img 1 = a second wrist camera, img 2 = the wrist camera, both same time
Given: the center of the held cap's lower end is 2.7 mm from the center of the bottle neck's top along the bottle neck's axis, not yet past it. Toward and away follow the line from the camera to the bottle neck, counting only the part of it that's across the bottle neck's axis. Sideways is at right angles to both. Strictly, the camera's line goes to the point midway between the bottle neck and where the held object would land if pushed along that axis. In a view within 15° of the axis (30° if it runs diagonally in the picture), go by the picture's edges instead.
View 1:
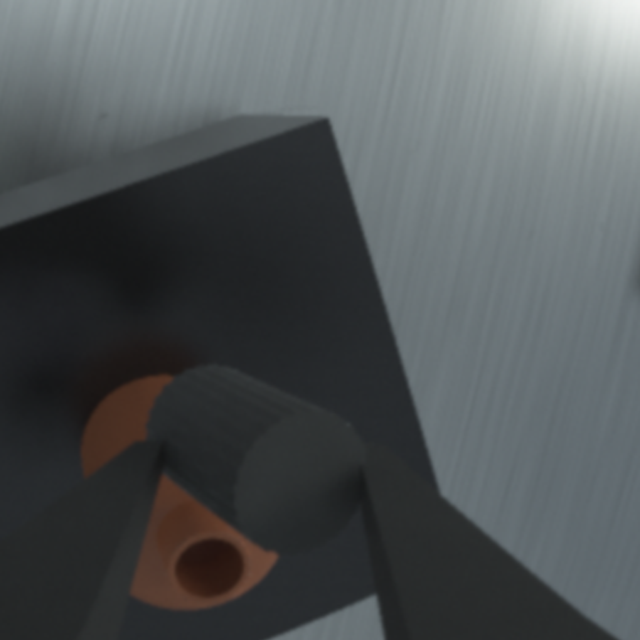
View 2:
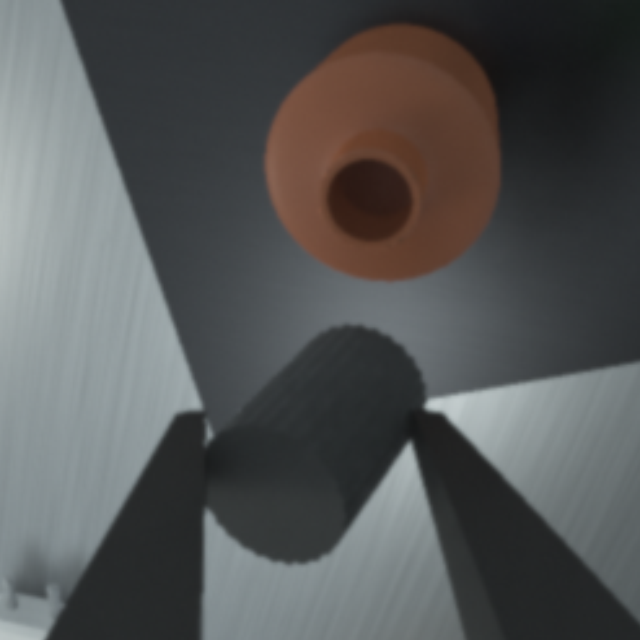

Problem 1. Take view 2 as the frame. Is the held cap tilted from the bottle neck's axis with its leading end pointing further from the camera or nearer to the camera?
nearer
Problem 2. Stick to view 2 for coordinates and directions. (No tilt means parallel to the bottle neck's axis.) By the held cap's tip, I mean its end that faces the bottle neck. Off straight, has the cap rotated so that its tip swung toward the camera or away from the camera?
Toward the camera
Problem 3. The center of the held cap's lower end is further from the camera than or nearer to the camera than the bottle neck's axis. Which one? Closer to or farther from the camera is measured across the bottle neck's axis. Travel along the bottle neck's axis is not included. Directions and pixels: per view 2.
further
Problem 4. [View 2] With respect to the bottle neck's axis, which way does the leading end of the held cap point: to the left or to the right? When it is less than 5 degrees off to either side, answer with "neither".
right
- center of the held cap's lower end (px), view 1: (205, 426)
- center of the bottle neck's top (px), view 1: (209, 568)
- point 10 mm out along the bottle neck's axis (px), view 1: (222, 598)
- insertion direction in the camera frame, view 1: [-0.26, 0.00, 0.97]
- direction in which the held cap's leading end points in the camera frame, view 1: [-0.50, 0.04, 0.87]
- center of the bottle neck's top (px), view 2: (369, 200)
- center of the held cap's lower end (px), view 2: (361, 388)
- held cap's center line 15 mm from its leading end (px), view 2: (317, 440)
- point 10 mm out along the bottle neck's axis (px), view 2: (360, 223)
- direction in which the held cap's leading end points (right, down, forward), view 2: [0.50, -0.42, 0.76]
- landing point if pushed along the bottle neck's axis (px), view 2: (364, 379)
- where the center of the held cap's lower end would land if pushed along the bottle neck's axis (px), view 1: (202, 420)
